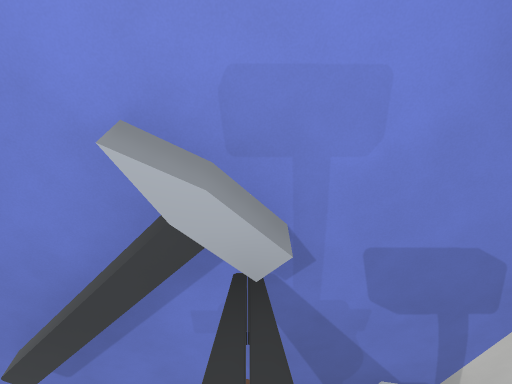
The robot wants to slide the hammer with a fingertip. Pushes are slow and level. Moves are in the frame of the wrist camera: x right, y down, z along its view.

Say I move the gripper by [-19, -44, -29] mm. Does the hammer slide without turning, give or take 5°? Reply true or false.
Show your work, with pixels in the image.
The push goes from [247, 278] to [197, 186].
In the image, it goes mostly up.
The center of mass is at [198, 226].
The push's line passes right of the center of mass.
Pushing up, right of the center of mass, turns it counterclockwise.
Answer: false

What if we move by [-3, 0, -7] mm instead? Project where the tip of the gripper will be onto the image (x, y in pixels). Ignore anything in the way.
[241, 282]
